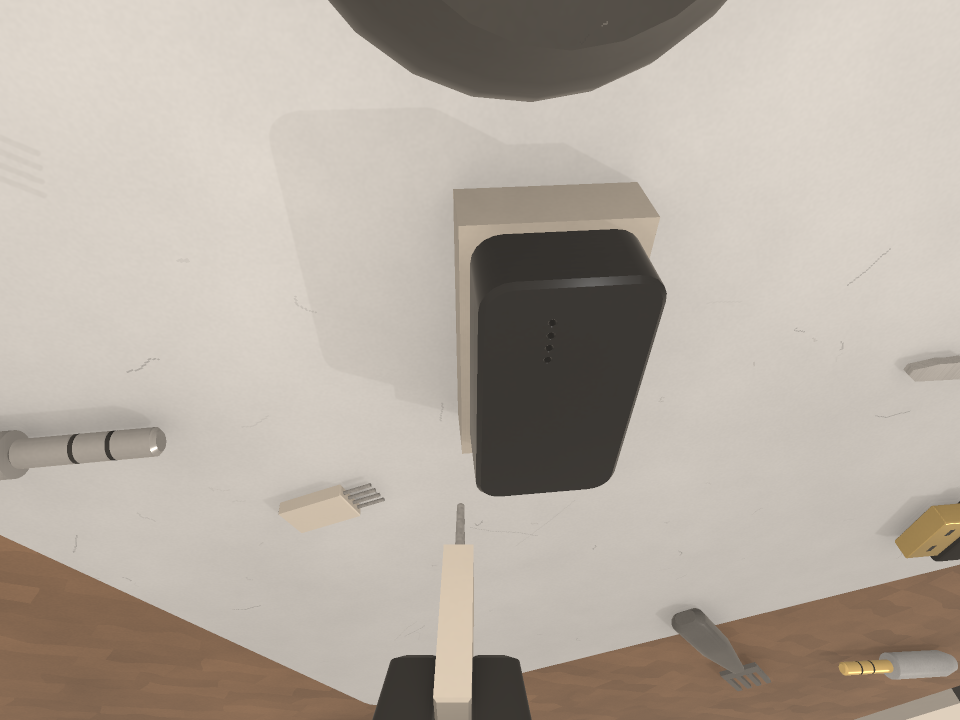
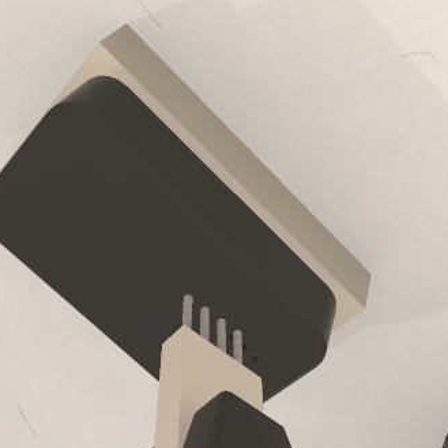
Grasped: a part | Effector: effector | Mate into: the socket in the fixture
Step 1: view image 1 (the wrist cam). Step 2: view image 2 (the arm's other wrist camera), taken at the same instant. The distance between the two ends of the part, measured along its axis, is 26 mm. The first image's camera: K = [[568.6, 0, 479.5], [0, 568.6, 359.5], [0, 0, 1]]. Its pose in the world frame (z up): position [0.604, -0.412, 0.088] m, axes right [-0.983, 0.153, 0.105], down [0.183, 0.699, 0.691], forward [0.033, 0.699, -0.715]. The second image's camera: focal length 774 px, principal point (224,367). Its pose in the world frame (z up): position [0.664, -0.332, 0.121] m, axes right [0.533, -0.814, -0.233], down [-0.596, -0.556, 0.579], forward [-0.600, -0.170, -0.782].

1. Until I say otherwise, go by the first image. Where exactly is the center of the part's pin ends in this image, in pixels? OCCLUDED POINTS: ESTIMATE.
(461,526)
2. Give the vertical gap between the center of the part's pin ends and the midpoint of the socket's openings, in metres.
0.0229 m
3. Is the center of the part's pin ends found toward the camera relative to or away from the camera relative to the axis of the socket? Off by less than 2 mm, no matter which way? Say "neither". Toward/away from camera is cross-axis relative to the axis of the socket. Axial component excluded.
away
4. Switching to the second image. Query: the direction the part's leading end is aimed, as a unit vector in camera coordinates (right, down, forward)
[-0.01, -0.66, 0.75]
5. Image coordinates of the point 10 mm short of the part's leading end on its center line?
(212,373)
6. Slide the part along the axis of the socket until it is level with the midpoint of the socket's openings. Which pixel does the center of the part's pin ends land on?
(253,229)
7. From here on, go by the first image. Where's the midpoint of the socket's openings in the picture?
(550,342)
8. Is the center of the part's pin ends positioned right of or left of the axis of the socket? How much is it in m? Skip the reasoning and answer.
left, 0.0173 m
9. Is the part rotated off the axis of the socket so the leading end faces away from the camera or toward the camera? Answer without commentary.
away
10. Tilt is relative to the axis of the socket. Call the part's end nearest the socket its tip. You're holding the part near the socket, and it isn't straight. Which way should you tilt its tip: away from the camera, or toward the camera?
toward
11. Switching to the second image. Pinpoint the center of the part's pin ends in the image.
(213,316)
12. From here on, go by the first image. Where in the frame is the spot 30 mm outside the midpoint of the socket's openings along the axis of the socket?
(600,516)
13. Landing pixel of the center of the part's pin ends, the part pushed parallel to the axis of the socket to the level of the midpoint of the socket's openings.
(449,401)
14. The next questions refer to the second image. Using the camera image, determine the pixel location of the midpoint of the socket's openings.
(238,342)
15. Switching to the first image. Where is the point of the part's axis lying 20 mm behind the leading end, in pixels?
(455,670)
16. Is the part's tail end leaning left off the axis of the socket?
yes
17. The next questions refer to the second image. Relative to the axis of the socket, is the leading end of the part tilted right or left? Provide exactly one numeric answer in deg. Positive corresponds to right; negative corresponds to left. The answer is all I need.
-15
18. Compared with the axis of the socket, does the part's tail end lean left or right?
right
